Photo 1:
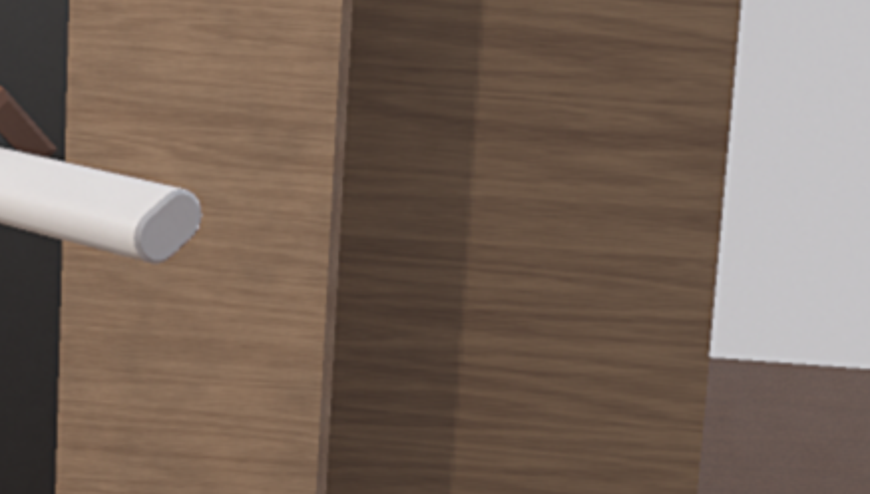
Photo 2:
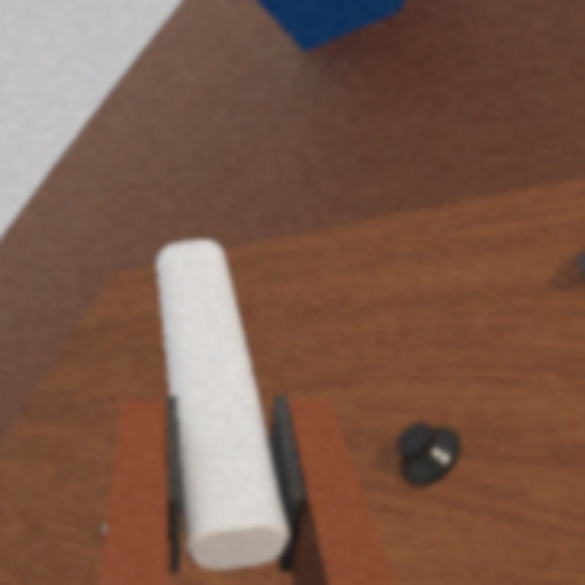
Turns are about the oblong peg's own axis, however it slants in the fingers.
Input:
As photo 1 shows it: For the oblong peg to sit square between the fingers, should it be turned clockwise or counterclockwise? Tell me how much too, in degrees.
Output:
8° counterclockwise
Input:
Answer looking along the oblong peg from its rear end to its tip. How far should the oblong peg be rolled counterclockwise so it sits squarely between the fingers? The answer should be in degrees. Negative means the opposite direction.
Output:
-8
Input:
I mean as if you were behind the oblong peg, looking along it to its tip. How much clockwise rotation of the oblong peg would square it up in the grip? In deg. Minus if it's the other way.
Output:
8
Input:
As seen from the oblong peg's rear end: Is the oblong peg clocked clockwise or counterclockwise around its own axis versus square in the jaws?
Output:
counterclockwise
